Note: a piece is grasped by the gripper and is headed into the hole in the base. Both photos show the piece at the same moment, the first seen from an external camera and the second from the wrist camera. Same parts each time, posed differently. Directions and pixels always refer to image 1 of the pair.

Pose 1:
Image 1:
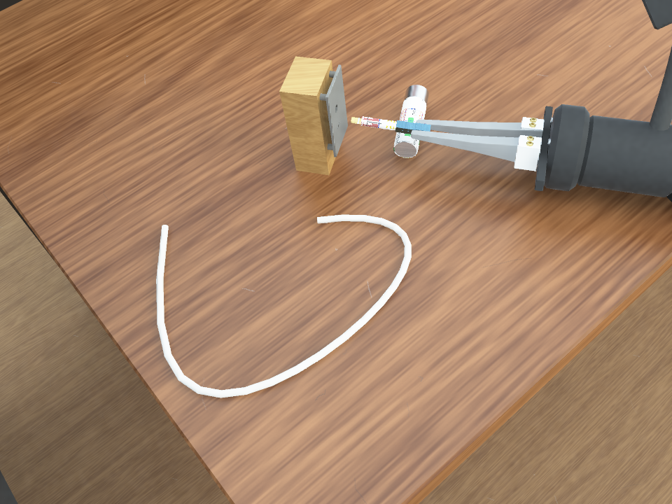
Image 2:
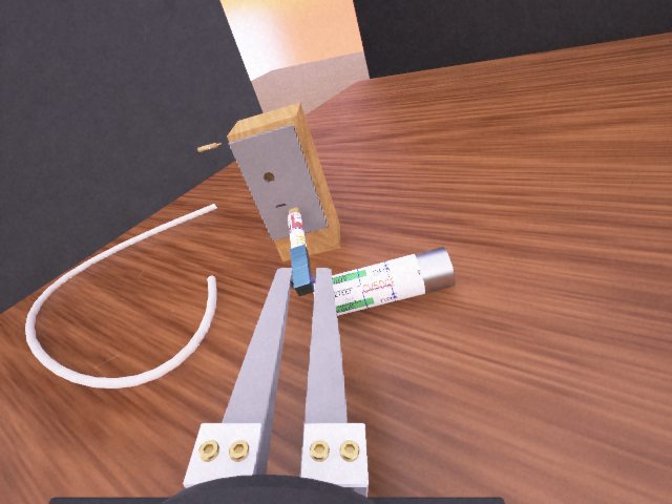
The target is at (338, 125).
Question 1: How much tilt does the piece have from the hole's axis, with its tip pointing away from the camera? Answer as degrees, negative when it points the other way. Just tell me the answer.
-11

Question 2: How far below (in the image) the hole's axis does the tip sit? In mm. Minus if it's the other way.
-6.3

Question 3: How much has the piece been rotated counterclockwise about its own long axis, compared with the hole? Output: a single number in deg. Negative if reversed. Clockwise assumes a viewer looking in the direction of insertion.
1
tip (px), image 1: (351, 119)

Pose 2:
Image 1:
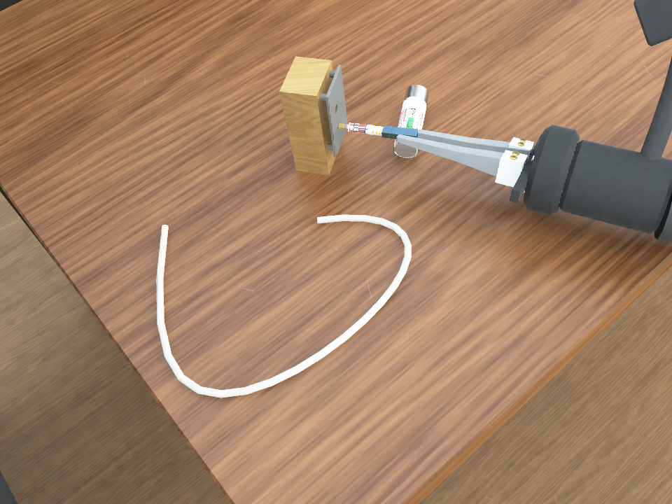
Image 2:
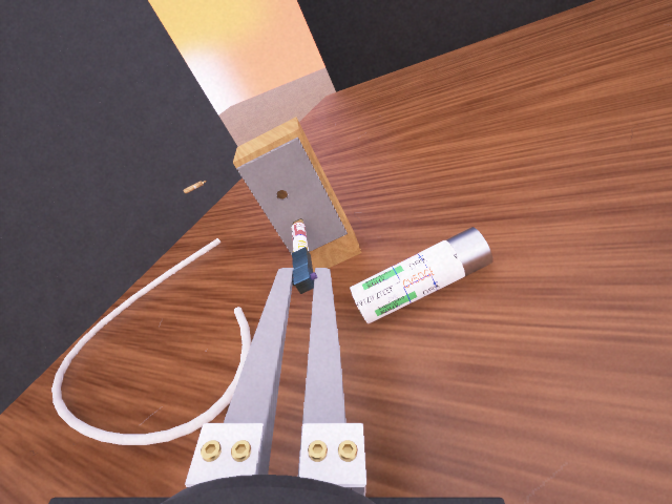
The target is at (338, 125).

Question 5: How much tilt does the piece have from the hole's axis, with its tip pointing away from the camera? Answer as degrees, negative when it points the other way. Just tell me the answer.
0

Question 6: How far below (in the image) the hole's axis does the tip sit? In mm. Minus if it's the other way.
-0.1

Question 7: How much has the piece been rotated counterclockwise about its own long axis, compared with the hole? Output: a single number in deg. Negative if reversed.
0
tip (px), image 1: (338, 125)

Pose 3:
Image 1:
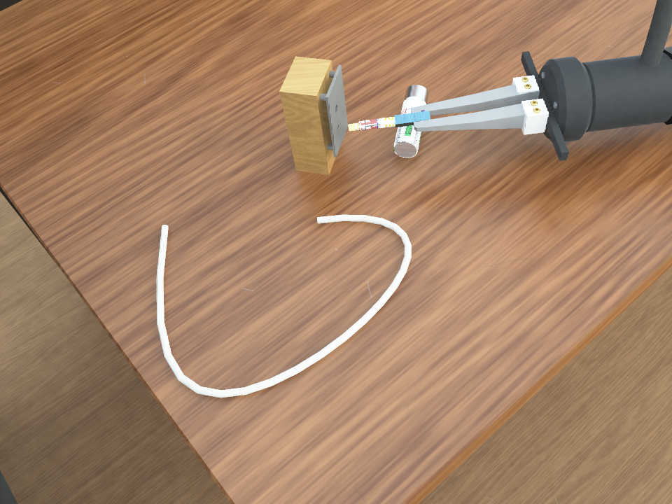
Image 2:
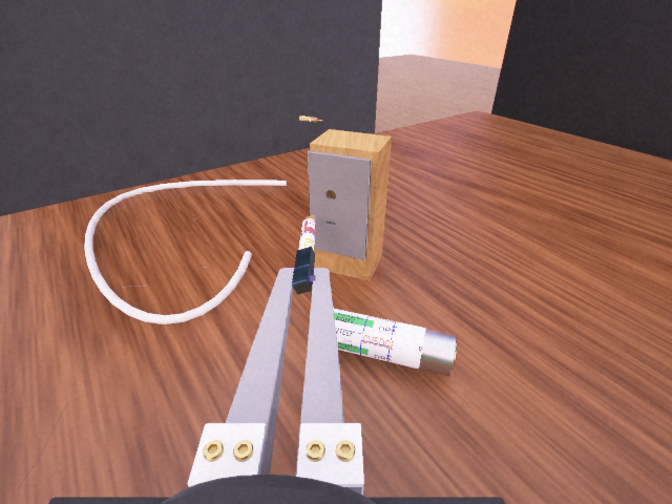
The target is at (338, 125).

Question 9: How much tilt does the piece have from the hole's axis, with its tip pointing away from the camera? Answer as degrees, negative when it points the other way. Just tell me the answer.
-15
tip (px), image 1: (348, 127)

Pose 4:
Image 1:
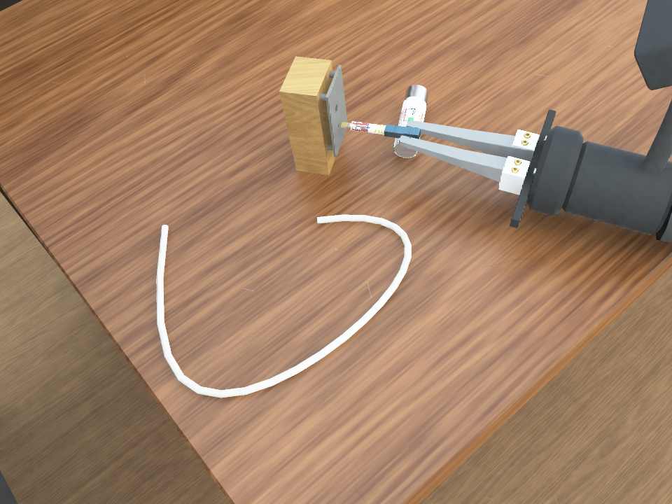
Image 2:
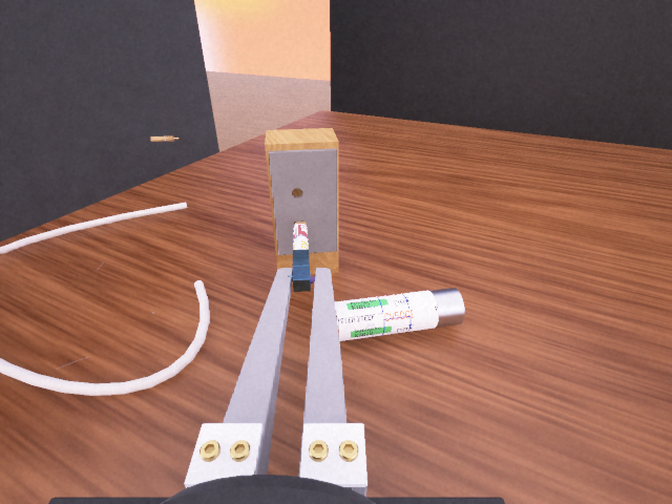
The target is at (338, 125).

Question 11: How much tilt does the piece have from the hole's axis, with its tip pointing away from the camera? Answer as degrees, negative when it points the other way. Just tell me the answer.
3

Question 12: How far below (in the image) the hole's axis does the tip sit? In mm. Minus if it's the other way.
-1.5

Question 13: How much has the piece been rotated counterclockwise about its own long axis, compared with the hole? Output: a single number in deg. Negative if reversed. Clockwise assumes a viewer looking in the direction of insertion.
0
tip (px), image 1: (341, 124)

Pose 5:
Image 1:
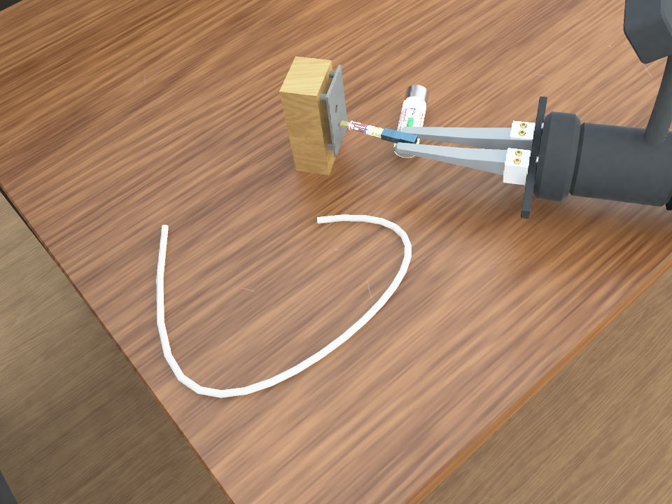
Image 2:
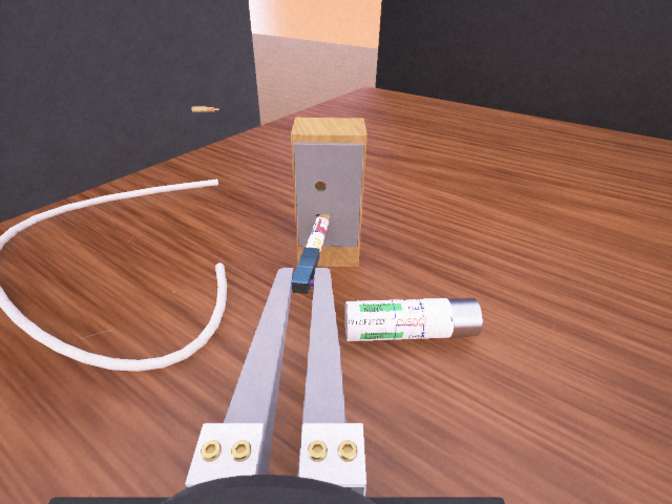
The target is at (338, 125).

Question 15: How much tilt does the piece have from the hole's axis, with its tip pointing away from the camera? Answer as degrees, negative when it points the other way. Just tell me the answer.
6

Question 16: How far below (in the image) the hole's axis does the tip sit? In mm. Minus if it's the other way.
-2.5

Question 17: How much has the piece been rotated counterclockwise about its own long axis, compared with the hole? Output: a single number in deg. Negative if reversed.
1
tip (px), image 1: (340, 122)
